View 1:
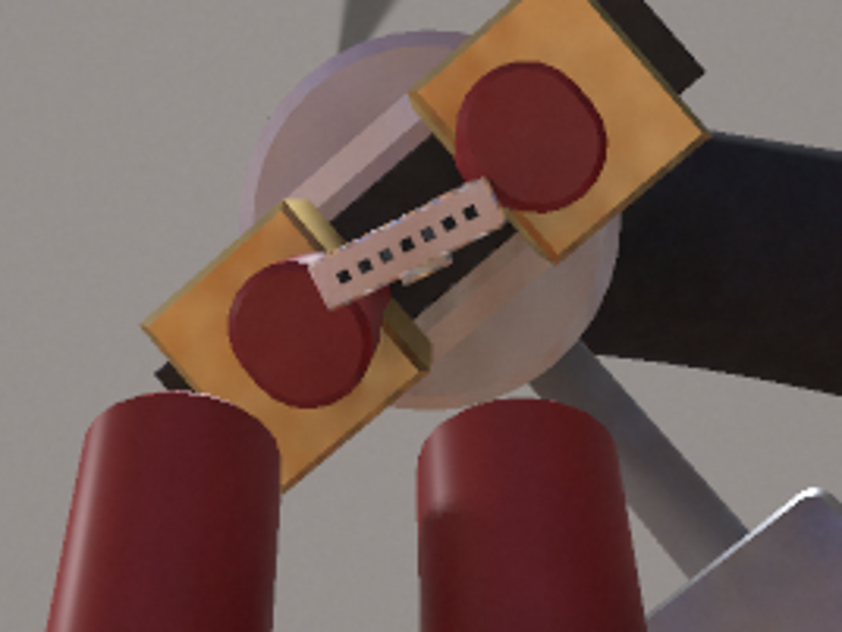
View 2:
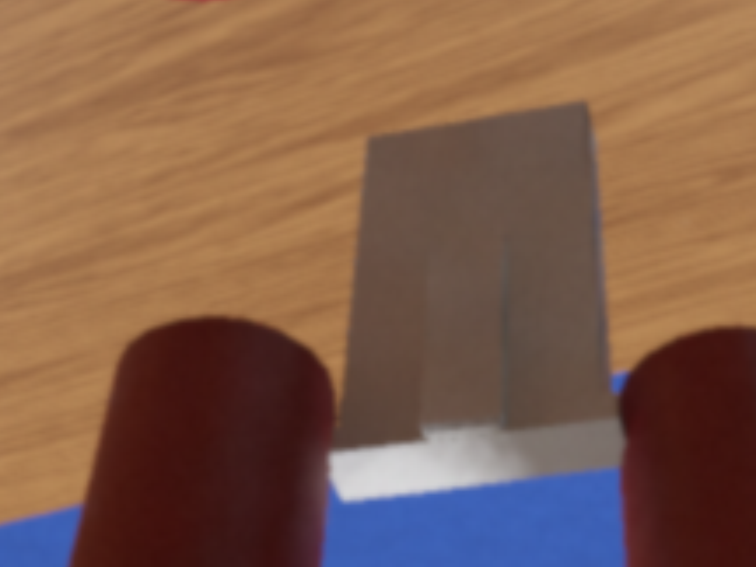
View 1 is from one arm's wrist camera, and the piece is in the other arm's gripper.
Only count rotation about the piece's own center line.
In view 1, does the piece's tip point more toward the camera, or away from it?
Toward
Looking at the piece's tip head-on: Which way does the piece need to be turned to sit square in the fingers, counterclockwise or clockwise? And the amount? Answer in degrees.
Counterclockwise, 13.9°
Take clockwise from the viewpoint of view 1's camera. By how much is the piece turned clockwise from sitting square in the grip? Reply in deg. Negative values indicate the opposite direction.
13.9
